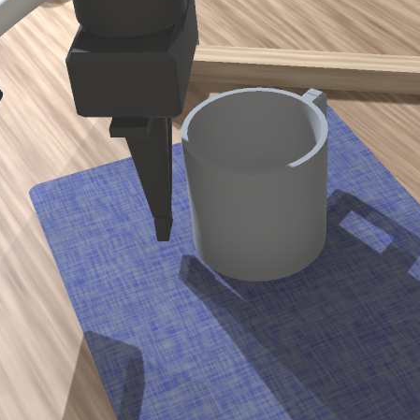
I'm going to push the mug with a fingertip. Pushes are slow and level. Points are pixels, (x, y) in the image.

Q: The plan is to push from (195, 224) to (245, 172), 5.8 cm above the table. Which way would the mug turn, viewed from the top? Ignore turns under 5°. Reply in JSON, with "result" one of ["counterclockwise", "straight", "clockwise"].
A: {"result": "straight"}
